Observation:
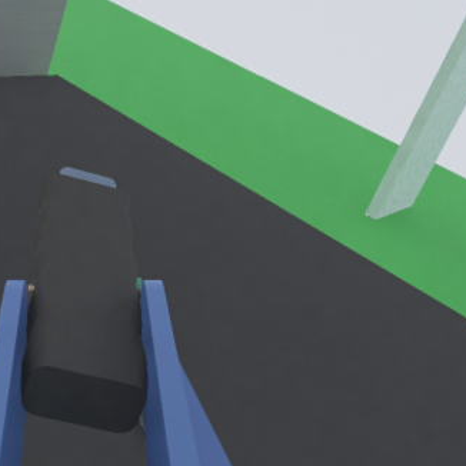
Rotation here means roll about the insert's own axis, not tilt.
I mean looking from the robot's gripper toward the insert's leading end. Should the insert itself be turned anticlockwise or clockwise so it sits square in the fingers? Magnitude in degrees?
Anticlockwise, 16 degrees

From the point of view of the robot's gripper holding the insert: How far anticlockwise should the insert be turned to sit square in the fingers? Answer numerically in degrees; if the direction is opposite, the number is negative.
16

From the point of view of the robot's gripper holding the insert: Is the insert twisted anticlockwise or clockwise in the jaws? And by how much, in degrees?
Clockwise, 16 degrees

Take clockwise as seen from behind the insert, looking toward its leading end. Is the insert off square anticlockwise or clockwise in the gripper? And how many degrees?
Clockwise, 16 degrees
